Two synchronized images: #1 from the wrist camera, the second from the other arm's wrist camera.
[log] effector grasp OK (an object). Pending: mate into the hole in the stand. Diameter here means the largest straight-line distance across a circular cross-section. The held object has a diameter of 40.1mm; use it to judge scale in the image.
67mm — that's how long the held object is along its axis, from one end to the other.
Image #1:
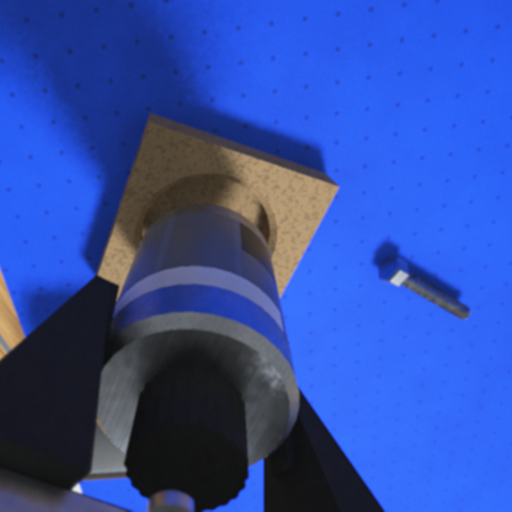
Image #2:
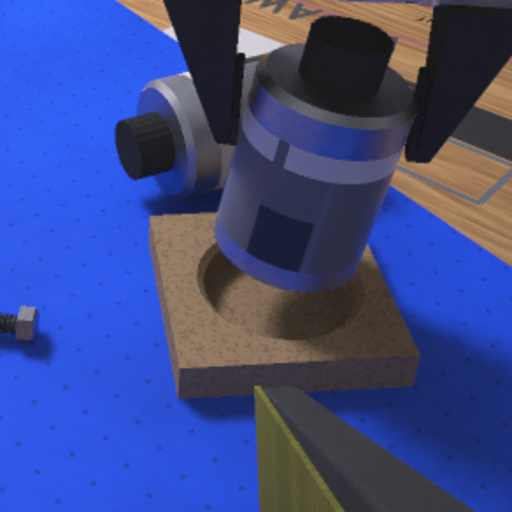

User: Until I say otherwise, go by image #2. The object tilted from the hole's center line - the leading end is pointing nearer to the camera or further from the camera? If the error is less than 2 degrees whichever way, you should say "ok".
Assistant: nearer
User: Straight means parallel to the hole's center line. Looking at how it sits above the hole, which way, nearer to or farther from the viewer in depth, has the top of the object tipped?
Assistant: Away from the viewer
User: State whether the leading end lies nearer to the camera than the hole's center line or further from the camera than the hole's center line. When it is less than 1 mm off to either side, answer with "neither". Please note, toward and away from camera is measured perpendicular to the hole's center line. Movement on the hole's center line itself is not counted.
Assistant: further
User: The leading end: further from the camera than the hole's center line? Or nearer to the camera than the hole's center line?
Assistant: further
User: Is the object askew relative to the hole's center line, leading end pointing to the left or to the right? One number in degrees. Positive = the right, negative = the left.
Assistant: -8.1
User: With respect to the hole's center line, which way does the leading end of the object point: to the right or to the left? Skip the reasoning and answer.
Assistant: left
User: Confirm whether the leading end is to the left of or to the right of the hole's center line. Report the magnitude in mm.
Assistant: 0.0 mm
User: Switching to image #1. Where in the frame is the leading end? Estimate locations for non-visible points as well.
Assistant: (203, 262)
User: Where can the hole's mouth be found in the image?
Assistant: (206, 240)
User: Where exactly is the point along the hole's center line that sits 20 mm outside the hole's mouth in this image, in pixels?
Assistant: (213, 275)
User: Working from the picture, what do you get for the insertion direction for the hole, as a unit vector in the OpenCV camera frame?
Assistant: [-0.07, -0.40, 0.91]
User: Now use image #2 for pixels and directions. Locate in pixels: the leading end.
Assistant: (283, 247)
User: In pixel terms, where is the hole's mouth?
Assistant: (279, 280)
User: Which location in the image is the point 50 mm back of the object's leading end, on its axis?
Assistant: (333, 94)
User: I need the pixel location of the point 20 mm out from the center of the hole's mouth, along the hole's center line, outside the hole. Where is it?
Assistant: (286, 224)
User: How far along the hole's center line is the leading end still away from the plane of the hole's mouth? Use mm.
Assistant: 9.6 mm
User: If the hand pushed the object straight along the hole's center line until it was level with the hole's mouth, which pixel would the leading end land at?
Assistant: (280, 273)
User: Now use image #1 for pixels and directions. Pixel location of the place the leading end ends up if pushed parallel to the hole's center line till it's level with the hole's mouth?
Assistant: (200, 246)
